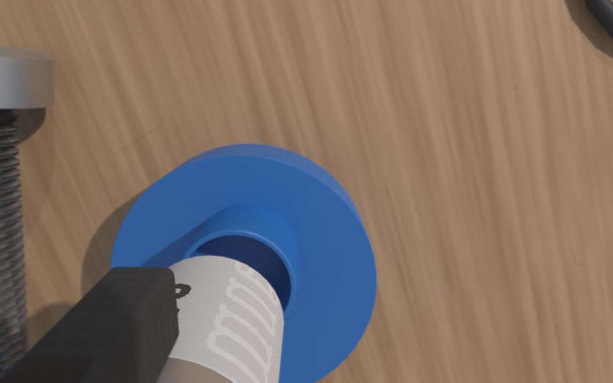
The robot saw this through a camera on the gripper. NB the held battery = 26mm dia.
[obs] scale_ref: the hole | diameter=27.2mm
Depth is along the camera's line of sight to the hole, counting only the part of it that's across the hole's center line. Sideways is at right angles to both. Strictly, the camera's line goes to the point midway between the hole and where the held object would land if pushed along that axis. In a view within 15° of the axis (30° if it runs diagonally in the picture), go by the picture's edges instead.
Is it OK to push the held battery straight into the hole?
No. Shift the held battery 2 mm right and 6 mm to the far side. Then push it straight in.
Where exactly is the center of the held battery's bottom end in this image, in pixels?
[213, 320]
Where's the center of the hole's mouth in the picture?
[235, 287]
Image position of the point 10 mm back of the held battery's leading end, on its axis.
[200, 353]
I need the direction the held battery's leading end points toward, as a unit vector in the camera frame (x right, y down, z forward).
[0.00, -0.25, 0.97]
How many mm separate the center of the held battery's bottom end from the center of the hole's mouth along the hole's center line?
27 mm
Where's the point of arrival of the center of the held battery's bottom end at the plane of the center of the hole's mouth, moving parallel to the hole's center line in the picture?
[235, 261]
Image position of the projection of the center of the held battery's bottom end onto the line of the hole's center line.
[213, 352]
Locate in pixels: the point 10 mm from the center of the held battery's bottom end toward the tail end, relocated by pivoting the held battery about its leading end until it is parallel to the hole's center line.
[200, 353]
